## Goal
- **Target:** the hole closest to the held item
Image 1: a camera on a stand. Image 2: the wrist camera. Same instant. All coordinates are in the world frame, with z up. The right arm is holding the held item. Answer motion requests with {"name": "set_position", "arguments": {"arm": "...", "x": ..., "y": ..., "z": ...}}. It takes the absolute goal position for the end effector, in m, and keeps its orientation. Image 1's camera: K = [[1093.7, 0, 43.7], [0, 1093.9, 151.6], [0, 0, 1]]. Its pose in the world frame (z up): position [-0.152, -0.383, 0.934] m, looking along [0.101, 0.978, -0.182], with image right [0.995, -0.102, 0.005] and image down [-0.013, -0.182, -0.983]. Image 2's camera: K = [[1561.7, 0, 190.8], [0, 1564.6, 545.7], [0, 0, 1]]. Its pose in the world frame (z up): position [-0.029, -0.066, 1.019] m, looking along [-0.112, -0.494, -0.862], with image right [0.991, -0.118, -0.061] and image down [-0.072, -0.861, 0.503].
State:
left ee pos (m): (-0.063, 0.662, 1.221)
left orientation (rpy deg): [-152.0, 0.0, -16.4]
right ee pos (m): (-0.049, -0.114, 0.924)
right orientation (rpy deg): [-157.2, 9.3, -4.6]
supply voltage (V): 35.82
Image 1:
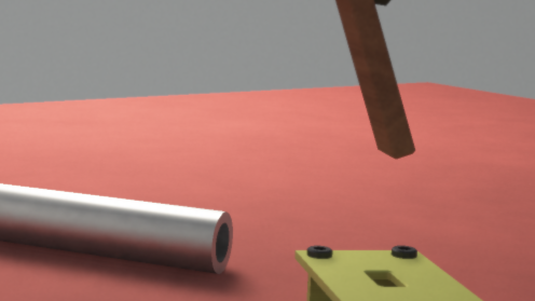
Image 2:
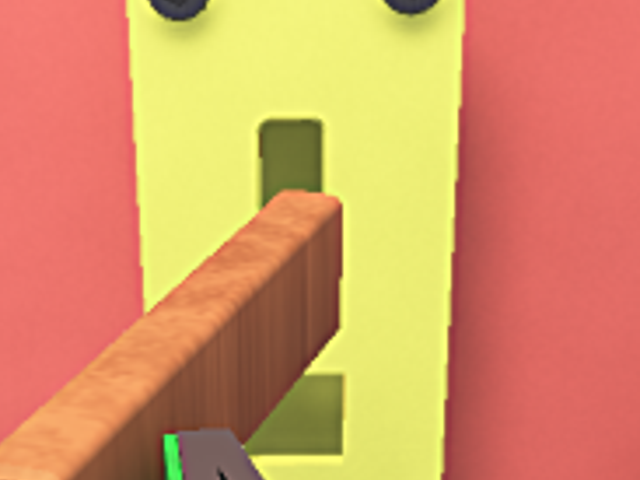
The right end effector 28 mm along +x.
{"name": "set_position", "arguments": {"arm": "right", "x": -0.021, "y": -0.114, "z": 0.924}}
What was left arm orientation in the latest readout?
[-152.0, 0.0, -16.4]
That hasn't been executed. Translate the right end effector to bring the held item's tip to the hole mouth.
{"name": "set_position", "arguments": {"arm": "right", "x": -0.051, "y": -0.117, "z": 0.891}}
